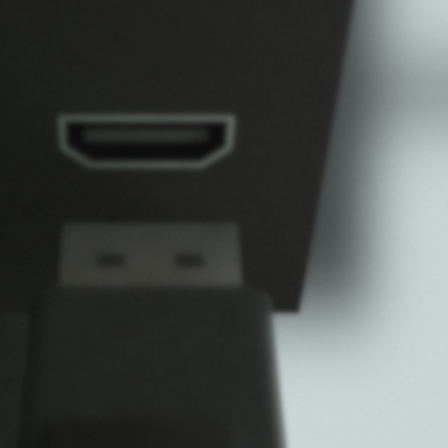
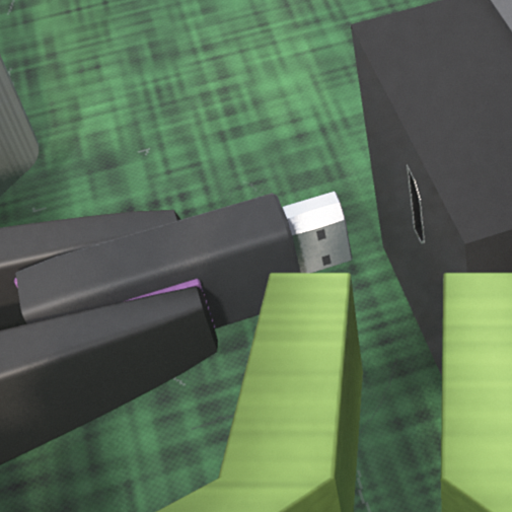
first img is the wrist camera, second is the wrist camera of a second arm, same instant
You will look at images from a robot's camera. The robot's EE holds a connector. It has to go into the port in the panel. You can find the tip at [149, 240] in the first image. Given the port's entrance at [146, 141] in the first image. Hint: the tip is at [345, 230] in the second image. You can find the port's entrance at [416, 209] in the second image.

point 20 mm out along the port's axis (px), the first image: [147, 312]
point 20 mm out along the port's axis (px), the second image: [299, 245]
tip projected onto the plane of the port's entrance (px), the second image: [416, 208]
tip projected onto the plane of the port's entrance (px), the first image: [149, 142]
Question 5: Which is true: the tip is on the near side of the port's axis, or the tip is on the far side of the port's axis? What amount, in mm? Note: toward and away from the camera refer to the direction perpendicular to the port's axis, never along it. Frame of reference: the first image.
0.0 mm
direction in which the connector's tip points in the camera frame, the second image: [0.93, -0.29, 0.21]
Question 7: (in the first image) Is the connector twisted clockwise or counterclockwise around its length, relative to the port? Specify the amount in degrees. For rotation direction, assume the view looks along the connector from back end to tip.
0°
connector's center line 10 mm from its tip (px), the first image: [150, 336]
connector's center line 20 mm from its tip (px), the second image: [225, 267]
